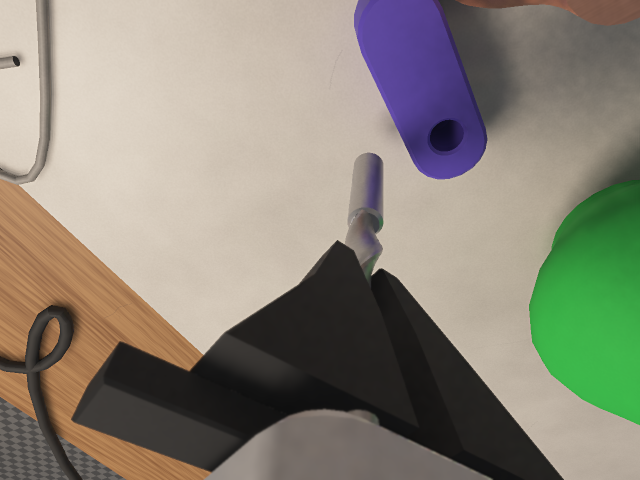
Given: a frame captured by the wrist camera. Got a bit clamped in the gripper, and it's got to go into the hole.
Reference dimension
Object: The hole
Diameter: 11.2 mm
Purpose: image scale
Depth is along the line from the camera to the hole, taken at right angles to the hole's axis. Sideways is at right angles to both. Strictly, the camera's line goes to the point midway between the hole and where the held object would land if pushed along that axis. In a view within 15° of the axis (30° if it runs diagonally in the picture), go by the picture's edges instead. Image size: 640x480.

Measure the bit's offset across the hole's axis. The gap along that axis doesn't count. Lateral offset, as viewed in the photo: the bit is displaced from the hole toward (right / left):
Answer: Left
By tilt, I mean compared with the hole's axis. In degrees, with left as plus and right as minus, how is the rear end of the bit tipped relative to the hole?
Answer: +6.0°
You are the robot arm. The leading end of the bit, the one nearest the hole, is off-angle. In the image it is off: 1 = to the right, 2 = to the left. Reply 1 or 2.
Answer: 1
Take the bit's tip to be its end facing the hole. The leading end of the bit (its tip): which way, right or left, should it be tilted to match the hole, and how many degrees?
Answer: Left, 6.0°
